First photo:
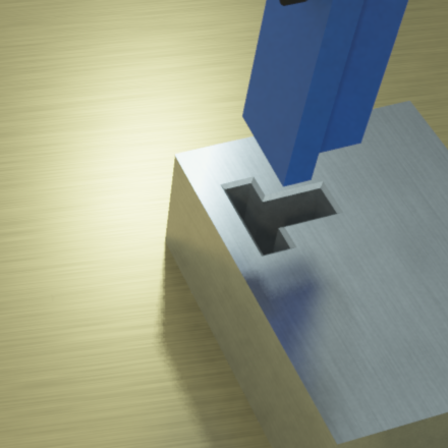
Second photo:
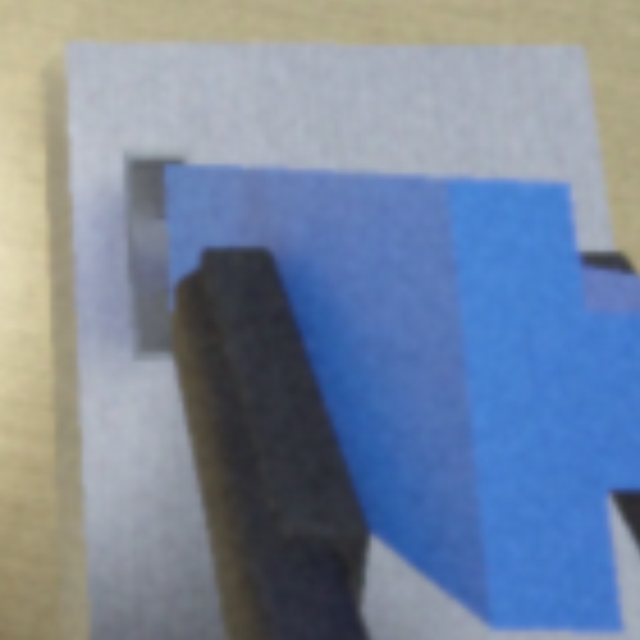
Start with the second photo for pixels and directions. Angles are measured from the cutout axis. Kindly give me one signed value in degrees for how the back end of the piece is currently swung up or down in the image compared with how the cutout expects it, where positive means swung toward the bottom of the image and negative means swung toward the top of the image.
+3°
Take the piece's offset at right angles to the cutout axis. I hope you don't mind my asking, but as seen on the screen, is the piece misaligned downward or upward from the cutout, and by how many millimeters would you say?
Downward, 2 mm
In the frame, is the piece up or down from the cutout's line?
It's down from the line in the frame.
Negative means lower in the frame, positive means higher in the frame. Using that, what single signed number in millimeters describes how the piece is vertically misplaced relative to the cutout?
-2 mm
